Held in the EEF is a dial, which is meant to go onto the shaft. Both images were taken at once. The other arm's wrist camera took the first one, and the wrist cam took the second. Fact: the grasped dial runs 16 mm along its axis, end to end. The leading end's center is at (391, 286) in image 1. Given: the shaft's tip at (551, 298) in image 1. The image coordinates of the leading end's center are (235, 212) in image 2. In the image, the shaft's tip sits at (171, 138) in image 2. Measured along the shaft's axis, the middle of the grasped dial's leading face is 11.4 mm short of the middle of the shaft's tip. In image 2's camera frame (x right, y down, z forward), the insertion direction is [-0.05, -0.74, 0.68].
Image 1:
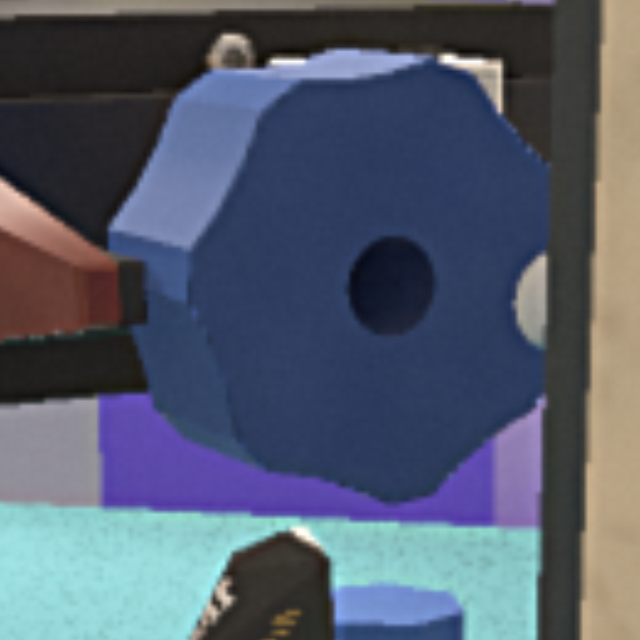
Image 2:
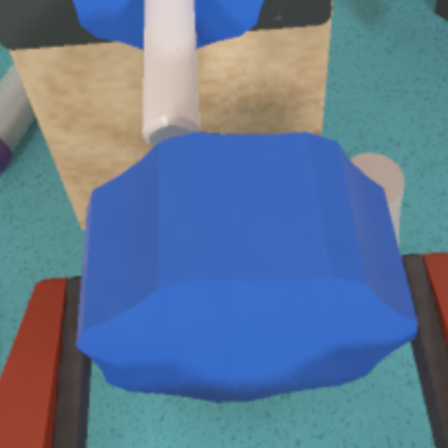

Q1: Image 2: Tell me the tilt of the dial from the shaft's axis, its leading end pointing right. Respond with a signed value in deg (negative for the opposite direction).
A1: 0
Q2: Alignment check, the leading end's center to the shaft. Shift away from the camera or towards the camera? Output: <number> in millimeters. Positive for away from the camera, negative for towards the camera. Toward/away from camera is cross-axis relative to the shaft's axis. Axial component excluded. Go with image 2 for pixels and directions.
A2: 0.4
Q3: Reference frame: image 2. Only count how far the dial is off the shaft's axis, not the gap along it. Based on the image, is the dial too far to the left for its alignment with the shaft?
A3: No
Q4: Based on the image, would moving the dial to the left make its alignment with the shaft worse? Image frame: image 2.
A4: No
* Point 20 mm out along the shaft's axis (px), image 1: (421, 269)
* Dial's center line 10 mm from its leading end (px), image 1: (332, 271)
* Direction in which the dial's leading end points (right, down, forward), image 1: [0.48, 0.29, -0.82]
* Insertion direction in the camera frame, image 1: [0.48, 0.29, -0.82]
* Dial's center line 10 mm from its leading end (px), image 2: (242, 294)
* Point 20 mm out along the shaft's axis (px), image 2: (173, 287)
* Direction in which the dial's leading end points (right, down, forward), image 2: [-0.05, -0.74, 0.68]
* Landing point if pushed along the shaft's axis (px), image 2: (229, 134)
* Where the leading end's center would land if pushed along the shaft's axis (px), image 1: (466, 304)
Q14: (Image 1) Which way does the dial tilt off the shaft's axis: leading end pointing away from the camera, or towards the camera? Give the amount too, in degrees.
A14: 0°
